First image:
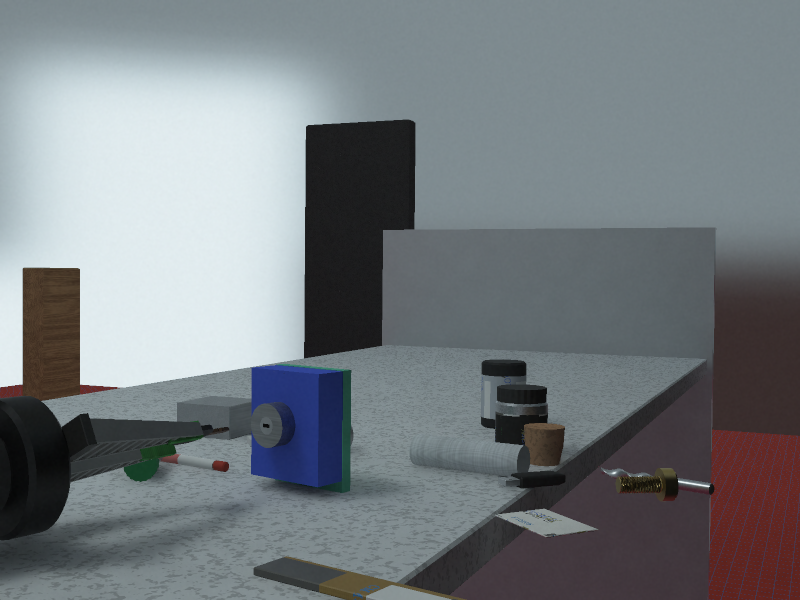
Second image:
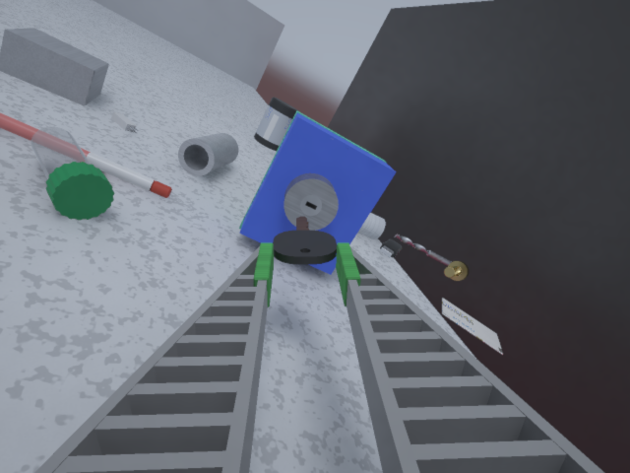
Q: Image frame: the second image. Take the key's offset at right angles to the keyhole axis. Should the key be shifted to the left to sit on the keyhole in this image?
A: No

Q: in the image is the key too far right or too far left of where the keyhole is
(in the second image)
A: too far left

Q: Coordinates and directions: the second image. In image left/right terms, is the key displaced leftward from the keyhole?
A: Yes

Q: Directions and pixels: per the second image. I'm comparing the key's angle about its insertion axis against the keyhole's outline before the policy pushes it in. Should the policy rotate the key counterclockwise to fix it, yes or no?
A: No.

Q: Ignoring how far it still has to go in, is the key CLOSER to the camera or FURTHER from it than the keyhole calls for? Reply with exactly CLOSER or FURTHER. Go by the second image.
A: CLOSER
